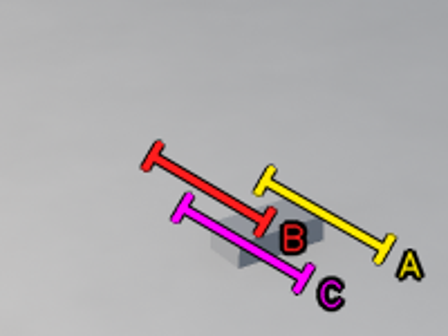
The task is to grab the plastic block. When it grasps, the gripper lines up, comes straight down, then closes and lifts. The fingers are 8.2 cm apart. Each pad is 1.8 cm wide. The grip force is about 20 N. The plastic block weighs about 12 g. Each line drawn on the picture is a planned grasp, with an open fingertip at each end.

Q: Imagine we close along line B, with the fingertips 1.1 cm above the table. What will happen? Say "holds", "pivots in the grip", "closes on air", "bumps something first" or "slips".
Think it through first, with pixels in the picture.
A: Open fingertips: [152, 156] and [264, 222]
Way in: a finger hits the plastic block at [263, 230].
Answer: bumps something first
